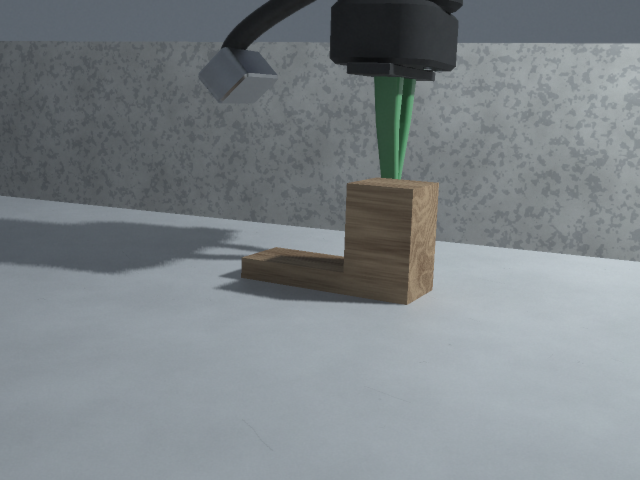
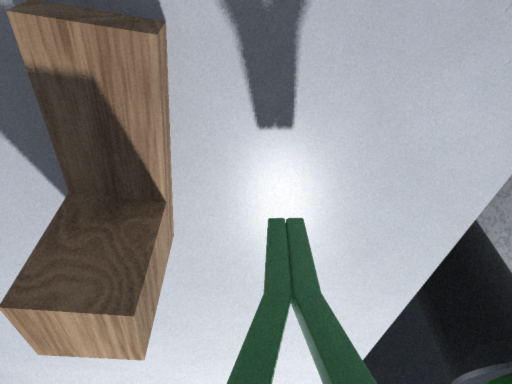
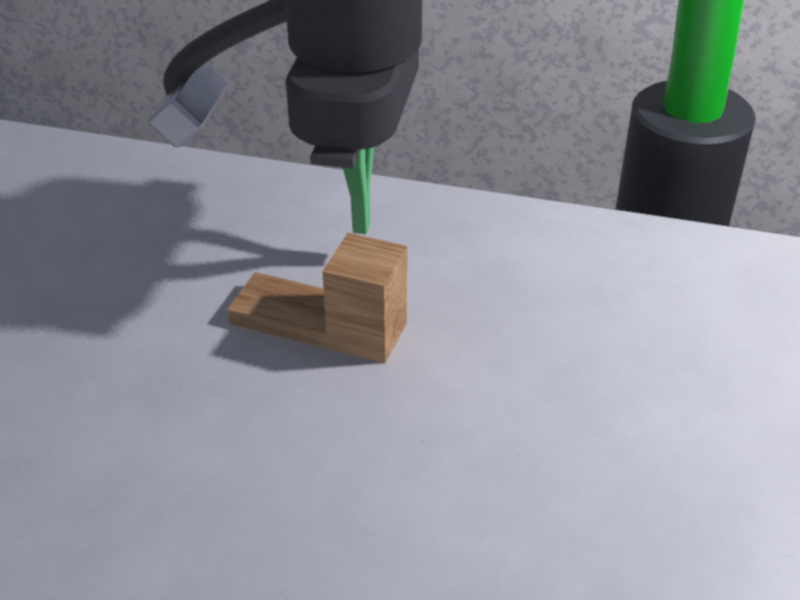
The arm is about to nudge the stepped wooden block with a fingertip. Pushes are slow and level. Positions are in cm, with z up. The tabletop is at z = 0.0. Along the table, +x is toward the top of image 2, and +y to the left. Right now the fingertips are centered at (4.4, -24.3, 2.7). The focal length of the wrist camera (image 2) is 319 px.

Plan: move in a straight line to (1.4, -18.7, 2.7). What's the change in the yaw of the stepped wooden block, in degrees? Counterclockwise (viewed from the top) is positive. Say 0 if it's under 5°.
-18

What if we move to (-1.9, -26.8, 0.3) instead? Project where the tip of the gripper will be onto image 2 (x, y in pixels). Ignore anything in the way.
(321, 267)

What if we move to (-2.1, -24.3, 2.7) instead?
(276, 311)

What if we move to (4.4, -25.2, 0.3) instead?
(304, 181)

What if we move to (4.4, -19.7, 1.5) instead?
(165, 202)
